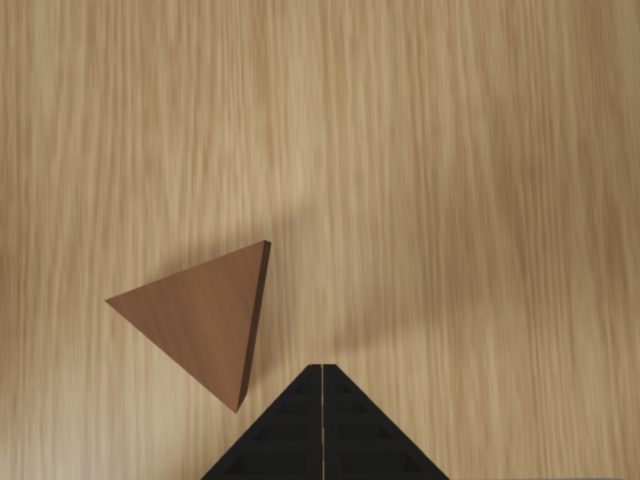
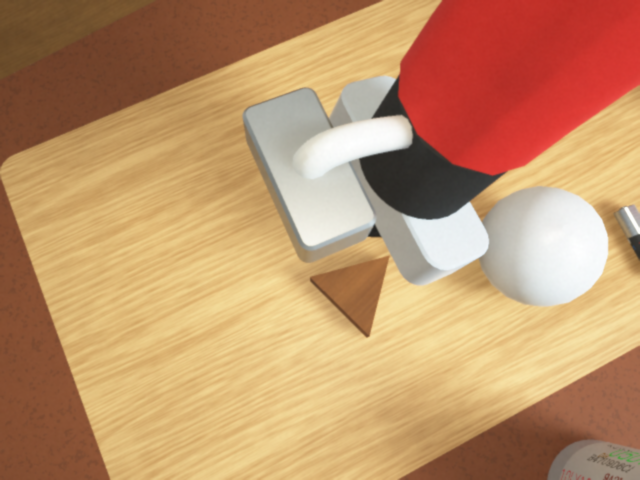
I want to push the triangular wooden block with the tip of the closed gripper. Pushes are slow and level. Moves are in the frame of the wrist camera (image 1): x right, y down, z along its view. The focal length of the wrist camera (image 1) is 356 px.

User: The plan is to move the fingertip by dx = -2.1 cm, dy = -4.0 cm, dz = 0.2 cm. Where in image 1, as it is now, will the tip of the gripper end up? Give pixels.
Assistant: (260, 250)

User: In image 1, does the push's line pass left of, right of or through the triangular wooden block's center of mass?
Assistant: Right of it

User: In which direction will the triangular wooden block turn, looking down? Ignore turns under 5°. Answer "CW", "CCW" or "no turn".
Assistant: CCW

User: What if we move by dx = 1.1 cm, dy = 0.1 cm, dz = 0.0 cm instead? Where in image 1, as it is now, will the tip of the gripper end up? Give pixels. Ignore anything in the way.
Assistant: (355, 374)

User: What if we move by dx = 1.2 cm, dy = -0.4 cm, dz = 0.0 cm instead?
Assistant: (358, 358)

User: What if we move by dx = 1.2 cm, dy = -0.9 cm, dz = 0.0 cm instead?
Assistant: (359, 341)
